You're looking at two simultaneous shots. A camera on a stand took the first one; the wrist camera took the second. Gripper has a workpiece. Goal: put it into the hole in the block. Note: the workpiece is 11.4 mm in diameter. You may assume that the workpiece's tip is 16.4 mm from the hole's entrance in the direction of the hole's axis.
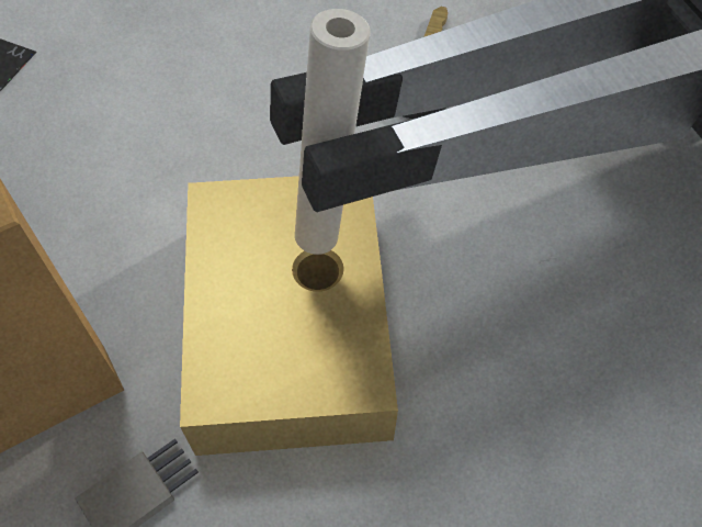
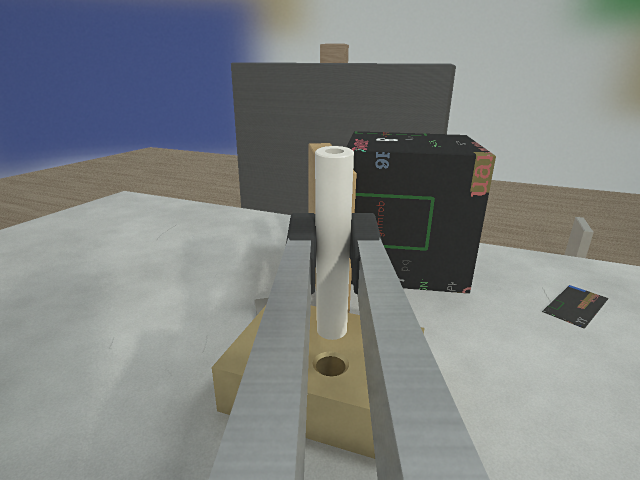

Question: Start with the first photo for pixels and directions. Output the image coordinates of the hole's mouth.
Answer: (317, 269)
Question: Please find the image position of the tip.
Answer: (316, 236)
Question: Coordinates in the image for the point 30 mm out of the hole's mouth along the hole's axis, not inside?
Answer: (313, 205)
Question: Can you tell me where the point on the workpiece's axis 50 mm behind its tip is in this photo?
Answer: (332, 97)
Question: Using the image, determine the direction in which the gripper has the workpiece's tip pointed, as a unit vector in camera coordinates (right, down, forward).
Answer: [-0.10, 0.54, 0.84]
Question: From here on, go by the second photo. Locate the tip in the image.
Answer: (331, 329)
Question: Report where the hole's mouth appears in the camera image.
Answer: (330, 363)
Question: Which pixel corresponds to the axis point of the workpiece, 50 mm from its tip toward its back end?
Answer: (333, 207)
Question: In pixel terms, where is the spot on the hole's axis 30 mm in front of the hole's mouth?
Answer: (332, 297)
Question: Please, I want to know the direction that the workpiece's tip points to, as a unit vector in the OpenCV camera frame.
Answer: [0.00, 0.87, 0.49]
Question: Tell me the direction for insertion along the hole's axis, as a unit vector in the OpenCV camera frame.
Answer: [-0.01, 0.92, 0.40]
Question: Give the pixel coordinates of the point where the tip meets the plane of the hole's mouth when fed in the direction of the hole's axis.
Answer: (330, 363)
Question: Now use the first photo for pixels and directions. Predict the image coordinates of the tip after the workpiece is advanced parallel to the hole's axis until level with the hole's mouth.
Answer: (318, 268)
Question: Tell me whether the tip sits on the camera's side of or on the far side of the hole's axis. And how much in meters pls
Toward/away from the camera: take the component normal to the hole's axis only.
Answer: 0.000 m
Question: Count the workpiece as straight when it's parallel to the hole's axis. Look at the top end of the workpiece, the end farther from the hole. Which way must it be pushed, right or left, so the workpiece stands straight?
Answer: Left
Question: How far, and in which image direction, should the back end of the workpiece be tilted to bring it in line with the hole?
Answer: 5.9° to the left
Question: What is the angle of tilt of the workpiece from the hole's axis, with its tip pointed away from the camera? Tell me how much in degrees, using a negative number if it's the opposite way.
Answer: -1.1
